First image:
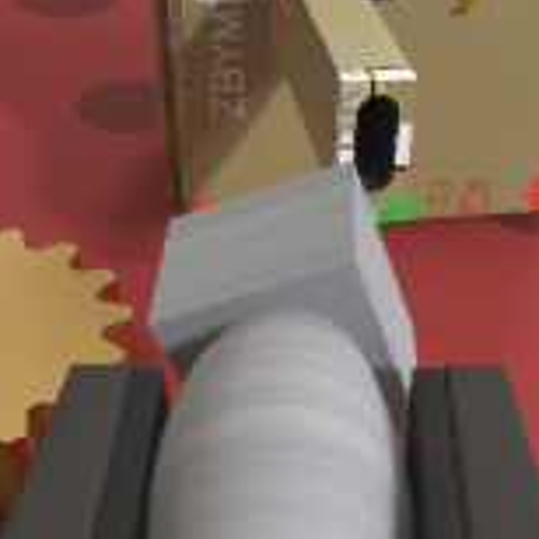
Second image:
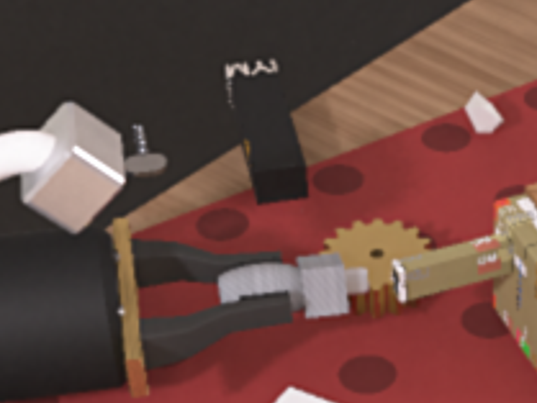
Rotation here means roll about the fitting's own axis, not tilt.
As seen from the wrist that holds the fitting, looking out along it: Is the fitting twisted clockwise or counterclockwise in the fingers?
counterclockwise
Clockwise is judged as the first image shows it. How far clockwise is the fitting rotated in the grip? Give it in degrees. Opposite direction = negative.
-19
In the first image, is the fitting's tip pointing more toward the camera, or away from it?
away
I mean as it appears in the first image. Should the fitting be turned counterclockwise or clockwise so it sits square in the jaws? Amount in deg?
19 deg clockwise
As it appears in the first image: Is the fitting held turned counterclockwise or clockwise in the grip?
counterclockwise
